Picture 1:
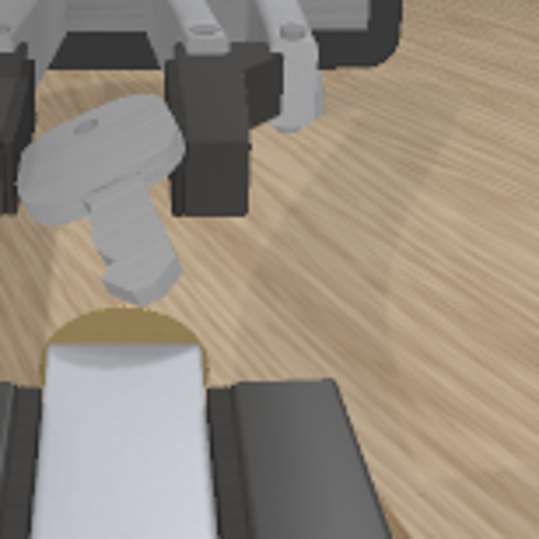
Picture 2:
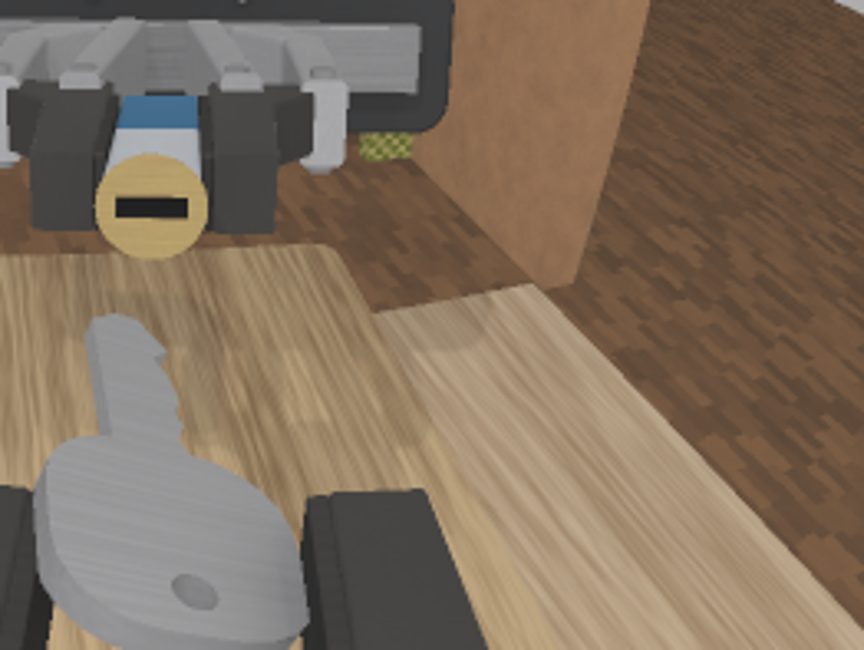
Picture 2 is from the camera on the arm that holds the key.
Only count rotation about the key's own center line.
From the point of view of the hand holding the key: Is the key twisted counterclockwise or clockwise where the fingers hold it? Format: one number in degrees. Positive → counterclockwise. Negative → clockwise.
-24
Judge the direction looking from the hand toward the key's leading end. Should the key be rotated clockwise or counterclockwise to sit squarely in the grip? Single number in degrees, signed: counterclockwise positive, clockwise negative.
+24
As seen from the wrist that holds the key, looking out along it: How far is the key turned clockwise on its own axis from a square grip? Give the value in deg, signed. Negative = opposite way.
+24
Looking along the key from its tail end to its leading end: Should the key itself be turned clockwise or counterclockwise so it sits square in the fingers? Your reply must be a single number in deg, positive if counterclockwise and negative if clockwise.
+24
